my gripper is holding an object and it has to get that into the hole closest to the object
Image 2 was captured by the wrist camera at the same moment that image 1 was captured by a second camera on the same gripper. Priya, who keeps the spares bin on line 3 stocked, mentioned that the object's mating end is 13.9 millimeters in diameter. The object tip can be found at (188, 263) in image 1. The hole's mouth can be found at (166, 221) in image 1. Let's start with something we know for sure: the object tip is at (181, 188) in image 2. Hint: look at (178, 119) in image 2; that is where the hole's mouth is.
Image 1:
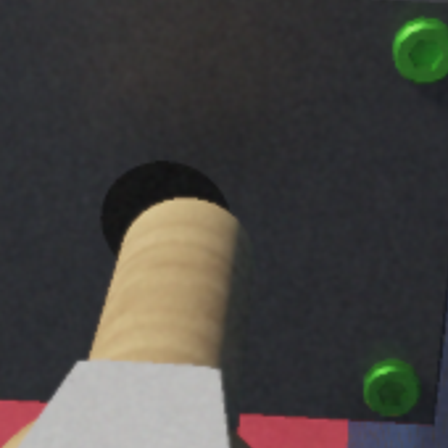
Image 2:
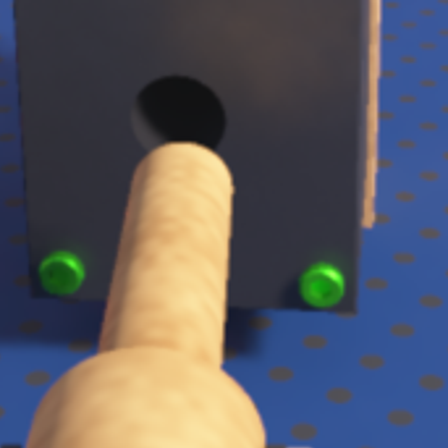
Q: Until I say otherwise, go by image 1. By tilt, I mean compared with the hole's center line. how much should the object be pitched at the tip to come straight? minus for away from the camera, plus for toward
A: +5°
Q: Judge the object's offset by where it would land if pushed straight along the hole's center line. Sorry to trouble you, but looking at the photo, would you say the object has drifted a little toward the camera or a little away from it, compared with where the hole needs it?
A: toward
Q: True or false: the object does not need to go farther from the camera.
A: False
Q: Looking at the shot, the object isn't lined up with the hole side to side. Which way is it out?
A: Right
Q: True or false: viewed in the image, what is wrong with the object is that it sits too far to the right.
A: True
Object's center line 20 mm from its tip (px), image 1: (173, 340)
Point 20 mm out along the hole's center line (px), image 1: (150, 305)
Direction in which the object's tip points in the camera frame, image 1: [0.00, -0.45, 0.89]
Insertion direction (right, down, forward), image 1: [0.00, -0.53, 0.85]
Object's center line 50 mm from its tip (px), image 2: (153, 401)
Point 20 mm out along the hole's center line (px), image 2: (156, 180)
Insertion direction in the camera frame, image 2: [0.09, -0.32, 0.94]
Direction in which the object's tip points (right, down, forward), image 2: [0.00, -0.31, 0.95]
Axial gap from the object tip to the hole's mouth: 16 mm
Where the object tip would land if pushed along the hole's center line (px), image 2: (197, 141)
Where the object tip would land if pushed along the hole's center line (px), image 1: (197, 200)
